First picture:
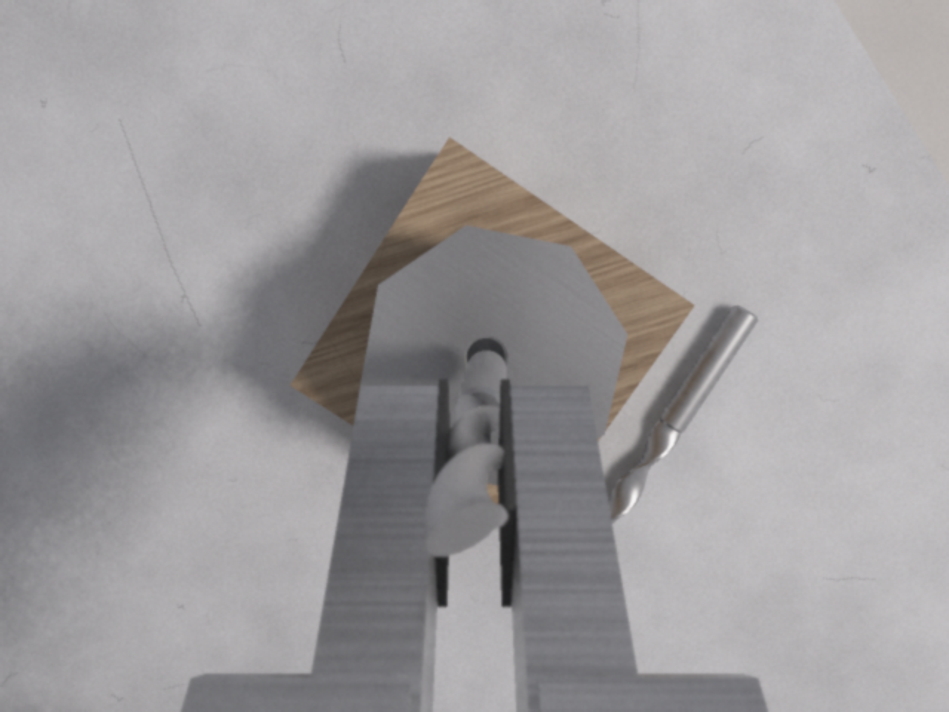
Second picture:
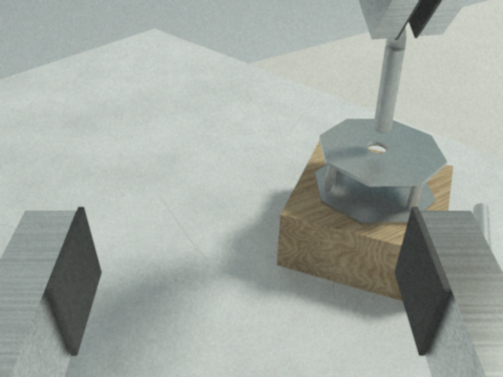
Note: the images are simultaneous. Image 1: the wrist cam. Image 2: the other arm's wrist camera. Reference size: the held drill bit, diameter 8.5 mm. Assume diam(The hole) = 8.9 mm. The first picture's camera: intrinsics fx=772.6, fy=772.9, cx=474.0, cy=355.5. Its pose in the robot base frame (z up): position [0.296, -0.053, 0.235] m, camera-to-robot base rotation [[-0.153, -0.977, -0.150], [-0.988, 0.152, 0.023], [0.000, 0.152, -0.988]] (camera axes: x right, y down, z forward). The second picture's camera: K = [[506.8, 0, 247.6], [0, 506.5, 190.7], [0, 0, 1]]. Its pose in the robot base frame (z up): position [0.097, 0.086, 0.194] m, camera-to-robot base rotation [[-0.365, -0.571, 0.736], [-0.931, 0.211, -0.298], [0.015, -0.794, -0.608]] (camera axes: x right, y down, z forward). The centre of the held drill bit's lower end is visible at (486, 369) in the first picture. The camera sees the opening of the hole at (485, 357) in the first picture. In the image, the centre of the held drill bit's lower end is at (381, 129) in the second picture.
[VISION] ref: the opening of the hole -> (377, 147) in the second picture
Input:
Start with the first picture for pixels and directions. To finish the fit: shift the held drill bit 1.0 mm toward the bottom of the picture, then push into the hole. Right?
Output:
No. That move goes the wrong way. Swing the held drill bit's tail end 2° right, pivoting on its leading end. Shift the held drill bit 1.0 mm toward the top of the picture. Then push it straight in.
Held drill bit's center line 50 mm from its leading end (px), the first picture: (478, 425)
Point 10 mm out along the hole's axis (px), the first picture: (486, 364)
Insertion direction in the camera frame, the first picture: [0.00, -0.15, 0.99]
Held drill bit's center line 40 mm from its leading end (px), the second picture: (394, 49)
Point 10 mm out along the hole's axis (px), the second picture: (380, 129)
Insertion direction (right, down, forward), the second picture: [-0.01, 0.79, 0.61]
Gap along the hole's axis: 10.5 mm
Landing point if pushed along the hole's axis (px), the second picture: (378, 148)
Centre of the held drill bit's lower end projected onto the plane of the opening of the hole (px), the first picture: (485, 361)

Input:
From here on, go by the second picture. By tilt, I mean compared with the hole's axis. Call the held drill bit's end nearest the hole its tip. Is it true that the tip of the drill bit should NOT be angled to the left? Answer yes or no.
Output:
no

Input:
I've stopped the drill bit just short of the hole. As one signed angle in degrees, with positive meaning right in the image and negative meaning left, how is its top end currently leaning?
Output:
-2°
